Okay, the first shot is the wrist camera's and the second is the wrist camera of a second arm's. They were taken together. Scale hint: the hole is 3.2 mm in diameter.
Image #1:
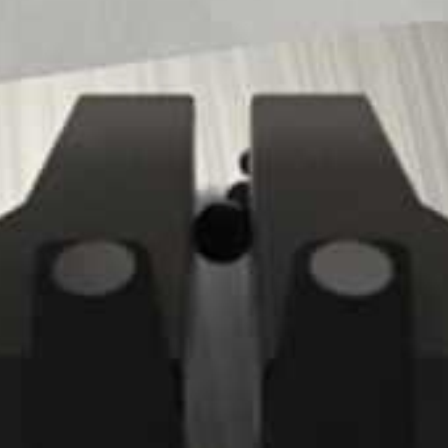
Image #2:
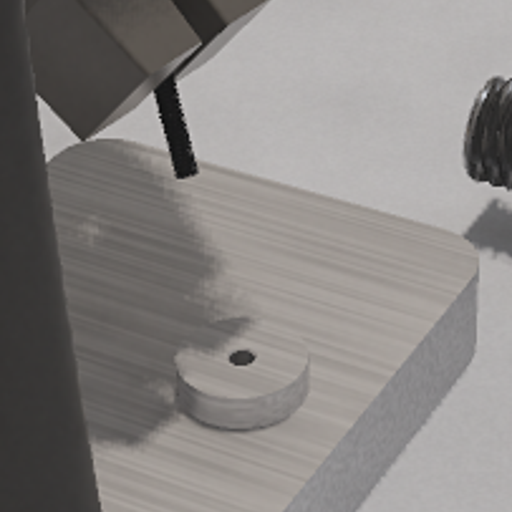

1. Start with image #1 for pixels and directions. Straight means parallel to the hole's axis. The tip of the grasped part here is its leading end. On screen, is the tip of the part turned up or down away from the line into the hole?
up
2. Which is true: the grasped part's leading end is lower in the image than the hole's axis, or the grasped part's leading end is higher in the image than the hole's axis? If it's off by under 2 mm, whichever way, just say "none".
Lower
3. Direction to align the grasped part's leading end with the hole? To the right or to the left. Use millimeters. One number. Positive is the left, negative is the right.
-2
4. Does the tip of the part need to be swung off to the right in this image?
No.
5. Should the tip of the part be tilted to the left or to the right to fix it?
The tip should be tilted to the left.
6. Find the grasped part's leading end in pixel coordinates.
[244, 195]
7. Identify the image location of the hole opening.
[254, 163]
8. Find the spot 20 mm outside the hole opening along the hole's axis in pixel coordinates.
[260, 116]
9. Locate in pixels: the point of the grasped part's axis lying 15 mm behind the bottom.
[227, 224]
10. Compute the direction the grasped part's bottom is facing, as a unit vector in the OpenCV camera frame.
[0.11, 0.06, 0.99]
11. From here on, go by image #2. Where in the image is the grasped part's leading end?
[187, 175]
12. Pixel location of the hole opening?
[241, 356]
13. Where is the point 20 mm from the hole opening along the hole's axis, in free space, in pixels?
[233, 220]
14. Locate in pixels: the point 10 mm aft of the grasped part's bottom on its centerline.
[165, 92]
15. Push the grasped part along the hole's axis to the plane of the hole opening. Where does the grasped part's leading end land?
[199, 326]
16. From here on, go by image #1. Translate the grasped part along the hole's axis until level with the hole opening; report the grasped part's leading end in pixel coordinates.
[240, 235]
